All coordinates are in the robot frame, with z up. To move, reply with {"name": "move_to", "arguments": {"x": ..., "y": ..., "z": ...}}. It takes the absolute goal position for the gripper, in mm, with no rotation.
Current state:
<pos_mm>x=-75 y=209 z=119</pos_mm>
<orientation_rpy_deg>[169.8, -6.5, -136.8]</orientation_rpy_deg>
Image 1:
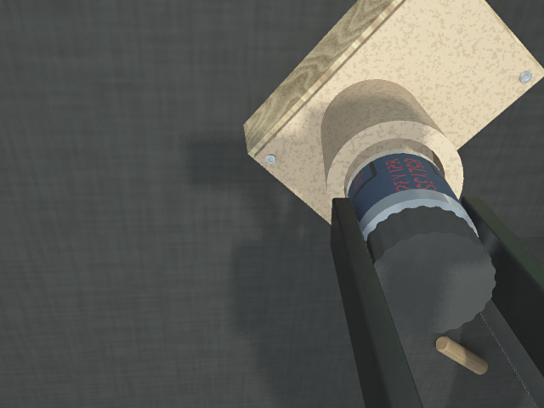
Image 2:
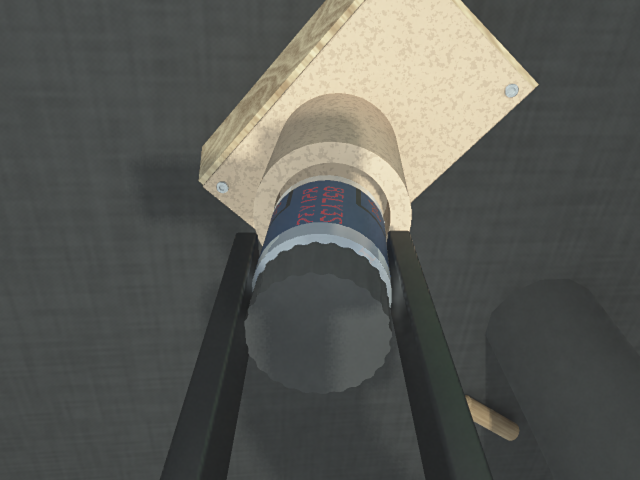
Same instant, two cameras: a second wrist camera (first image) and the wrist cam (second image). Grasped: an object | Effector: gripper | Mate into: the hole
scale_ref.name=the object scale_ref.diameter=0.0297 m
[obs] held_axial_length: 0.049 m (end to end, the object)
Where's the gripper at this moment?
x=-75 y=209 z=119
